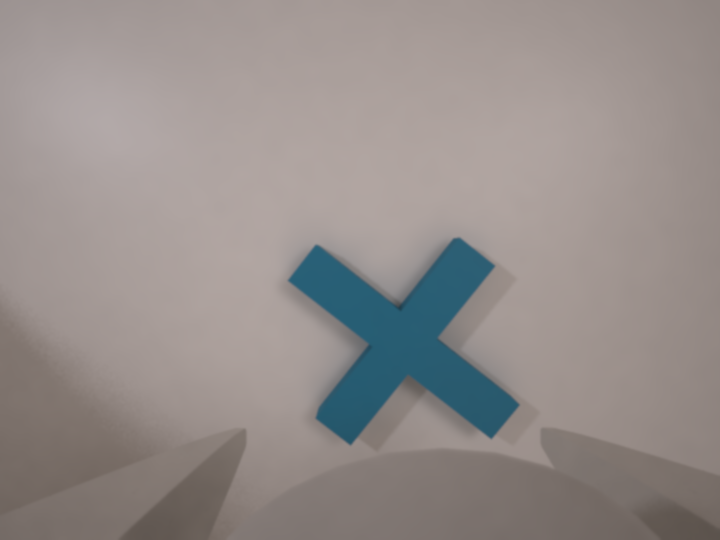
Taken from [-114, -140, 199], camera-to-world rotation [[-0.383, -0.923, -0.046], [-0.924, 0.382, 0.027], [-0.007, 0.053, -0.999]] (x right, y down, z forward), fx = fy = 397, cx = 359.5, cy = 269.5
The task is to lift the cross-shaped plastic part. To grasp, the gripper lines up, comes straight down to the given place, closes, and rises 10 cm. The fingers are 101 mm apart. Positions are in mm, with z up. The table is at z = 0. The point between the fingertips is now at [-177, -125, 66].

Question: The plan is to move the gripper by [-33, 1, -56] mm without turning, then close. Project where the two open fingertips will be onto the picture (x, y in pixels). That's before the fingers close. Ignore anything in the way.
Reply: [304, 442] and [511, 442]

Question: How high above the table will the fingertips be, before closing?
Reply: 10 mm

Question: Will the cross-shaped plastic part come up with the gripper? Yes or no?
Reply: No

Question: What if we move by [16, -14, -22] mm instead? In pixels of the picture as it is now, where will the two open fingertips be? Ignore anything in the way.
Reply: [279, 360] and [535, 359]

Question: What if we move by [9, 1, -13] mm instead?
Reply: [244, 400] and [513, 399]
